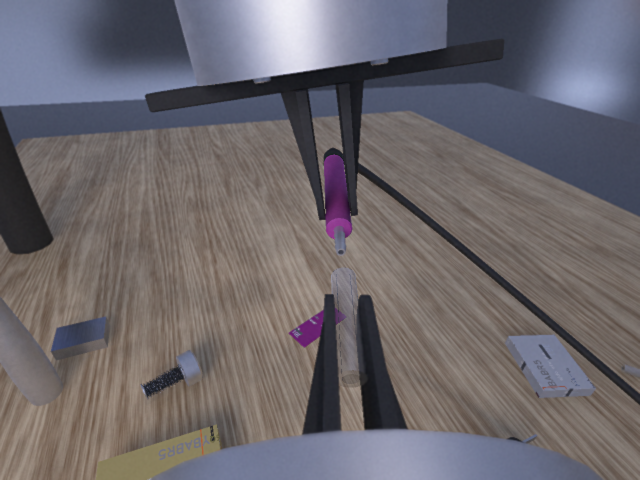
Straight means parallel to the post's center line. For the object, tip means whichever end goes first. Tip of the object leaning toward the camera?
Yes
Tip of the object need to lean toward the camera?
No
